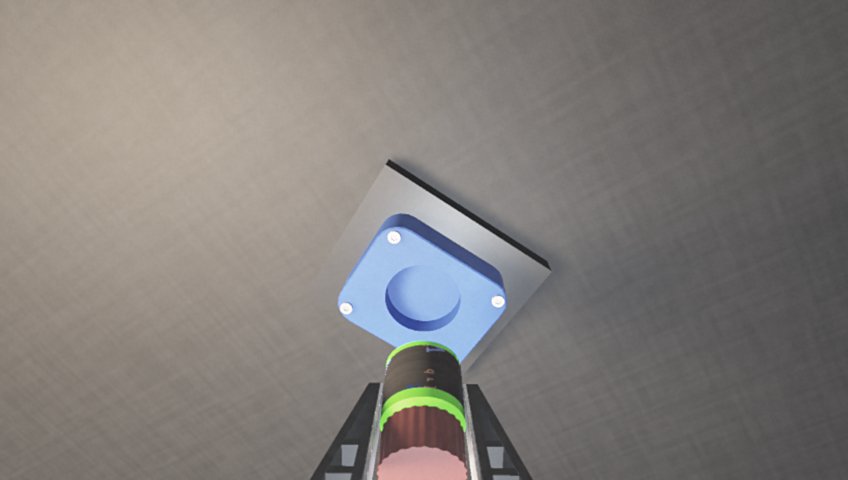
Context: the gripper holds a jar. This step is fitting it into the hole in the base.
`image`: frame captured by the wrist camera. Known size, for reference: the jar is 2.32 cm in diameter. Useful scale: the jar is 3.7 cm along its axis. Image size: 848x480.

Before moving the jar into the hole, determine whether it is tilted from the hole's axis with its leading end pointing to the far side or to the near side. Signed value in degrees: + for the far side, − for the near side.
-7
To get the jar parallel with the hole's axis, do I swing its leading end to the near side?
no
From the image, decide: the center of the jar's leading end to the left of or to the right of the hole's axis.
right
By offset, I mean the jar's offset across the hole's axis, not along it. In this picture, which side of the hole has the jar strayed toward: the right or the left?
It has strayed toward the right.
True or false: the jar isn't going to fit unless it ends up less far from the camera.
False
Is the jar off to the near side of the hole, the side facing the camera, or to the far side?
near
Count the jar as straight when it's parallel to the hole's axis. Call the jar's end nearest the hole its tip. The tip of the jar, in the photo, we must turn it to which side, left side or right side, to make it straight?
right
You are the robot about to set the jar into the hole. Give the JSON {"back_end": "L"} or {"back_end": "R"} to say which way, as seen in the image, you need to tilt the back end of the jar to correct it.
{"back_end": "L"}
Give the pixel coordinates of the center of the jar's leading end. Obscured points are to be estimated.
(423, 363)
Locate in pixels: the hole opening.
(422, 299)
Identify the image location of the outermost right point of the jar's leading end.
(453, 366)
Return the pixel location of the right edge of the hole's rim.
(460, 303)
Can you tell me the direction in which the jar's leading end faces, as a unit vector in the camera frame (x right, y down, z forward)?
[0.01, -0.50, 0.87]
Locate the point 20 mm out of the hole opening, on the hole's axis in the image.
(419, 326)
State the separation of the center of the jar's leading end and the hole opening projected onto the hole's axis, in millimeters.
45.8
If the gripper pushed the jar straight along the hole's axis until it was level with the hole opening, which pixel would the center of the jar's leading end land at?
(430, 293)
